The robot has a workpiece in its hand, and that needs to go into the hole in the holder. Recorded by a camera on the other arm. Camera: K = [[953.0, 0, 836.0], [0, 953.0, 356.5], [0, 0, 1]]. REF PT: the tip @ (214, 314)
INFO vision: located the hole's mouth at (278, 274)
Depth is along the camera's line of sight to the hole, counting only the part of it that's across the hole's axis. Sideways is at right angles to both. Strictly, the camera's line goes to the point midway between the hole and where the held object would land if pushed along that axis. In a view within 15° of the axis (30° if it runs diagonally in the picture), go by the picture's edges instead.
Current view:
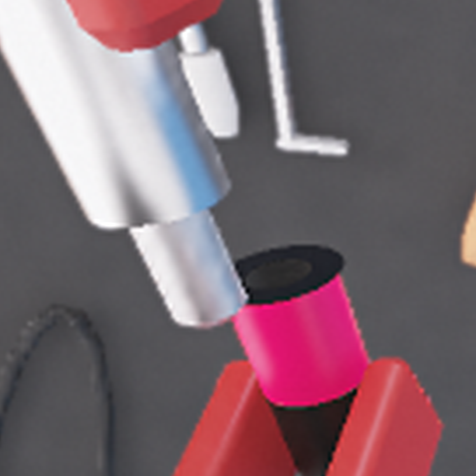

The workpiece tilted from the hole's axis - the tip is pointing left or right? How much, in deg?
Right, 1 degree
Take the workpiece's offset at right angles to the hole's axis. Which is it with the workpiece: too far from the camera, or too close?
Too close to the camera, 8.4 mm.
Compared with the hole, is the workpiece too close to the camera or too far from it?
Too close
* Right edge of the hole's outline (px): (310, 265)
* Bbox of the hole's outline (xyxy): [244, 259, 311, 289]
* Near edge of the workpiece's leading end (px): (217, 324)
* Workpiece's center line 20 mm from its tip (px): (108, 84)
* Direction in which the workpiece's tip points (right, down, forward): [-0.01, 0.80, 0.60]
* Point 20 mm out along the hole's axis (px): (197, 63)
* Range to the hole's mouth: 10.5 cm
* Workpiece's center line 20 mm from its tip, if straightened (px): (111, 81)
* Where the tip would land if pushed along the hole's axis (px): (222, 333)
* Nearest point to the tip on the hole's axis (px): (271, 256)
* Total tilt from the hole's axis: 2 degrees
